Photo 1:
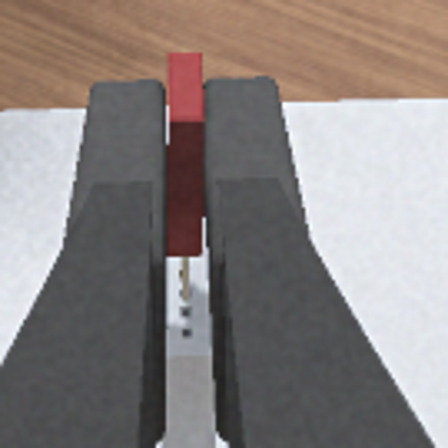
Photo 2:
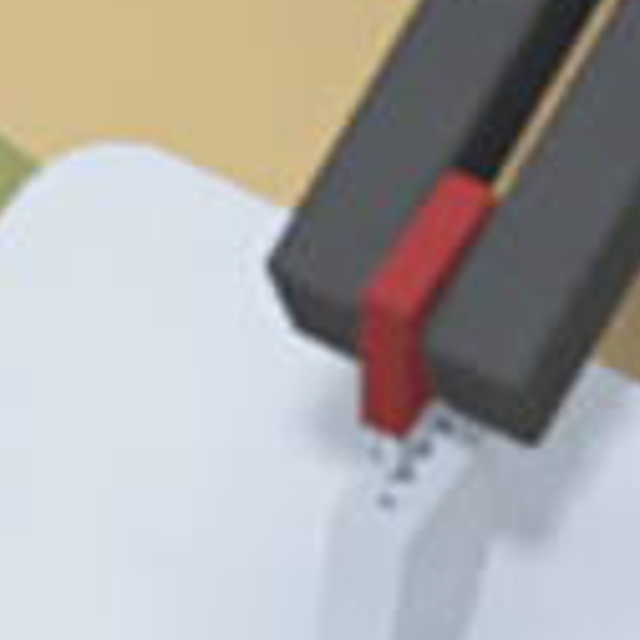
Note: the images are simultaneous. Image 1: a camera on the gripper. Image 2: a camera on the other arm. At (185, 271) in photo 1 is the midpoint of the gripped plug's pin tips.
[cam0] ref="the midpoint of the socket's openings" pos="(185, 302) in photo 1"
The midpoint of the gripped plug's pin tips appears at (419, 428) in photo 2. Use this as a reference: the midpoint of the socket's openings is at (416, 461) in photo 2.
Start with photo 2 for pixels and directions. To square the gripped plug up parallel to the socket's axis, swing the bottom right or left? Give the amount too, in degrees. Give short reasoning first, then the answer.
Bottom at (419, 428)
20 mm back along its center line: (428, 261)
If it were straight, that would be at (444, 248)
The difference has a component of 14.2 px left
At about 15.67 px/mm, that's 14.2 / 15.67 = 0.9 mm
Its top leans asin(0.9 / 20) = 3° that way, so its bottom points right
=> left, 3 deg

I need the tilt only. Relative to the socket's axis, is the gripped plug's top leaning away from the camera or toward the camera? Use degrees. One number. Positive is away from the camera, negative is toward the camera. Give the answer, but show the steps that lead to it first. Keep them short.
If it were straight, the gripped plug would be seen about 36° from end-on
It's seen about 32° from end-on
Its top leans 36 - 32 = 4° toward the camera, so its bottom points away from the camera
=> -4

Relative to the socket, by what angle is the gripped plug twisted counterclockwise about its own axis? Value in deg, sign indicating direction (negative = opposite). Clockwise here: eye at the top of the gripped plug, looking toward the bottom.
0
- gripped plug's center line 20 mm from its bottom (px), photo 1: (185, 104)
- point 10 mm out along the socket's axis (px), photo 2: (428, 375)
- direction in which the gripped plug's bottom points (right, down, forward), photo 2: [0.07, 0.48, 0.87]
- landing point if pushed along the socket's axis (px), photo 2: (415, 462)
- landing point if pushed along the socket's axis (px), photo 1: (185, 301)
